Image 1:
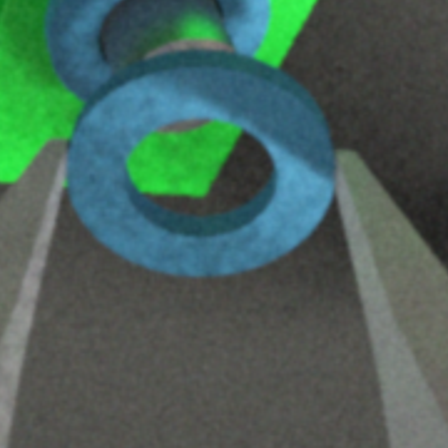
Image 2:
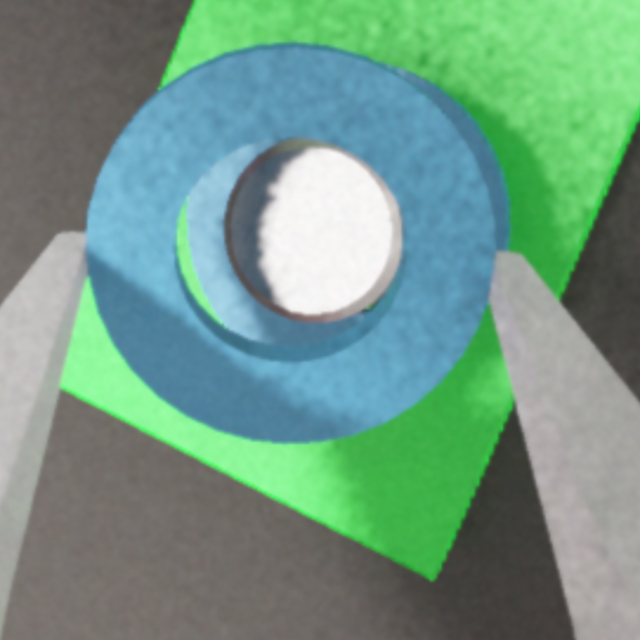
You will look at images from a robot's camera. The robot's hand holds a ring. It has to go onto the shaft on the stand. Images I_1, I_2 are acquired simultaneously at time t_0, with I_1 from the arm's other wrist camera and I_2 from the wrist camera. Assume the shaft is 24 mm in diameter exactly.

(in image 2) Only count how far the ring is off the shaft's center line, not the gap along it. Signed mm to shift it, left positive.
1.8 mm
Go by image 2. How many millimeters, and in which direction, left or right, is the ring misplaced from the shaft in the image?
1.8 mm, right
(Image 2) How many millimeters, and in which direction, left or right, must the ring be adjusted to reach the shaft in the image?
1.8 mm, left
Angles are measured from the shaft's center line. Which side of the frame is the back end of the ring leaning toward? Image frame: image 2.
Right
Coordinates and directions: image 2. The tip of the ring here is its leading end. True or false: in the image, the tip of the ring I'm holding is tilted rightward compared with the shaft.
False
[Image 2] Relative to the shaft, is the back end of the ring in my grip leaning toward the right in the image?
Yes
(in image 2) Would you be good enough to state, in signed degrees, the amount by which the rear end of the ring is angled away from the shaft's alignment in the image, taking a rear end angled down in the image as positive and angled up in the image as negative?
+11°
